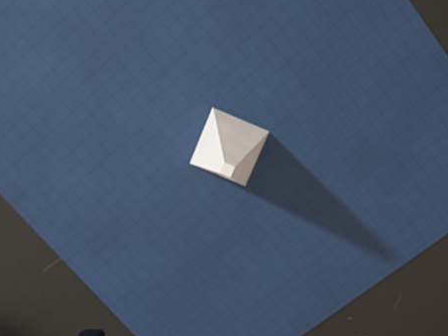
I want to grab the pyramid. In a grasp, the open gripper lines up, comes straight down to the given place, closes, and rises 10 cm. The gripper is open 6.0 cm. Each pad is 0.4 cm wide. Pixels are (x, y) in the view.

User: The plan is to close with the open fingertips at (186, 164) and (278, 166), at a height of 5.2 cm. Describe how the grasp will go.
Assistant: It's held firmly, and lifts cleanly.
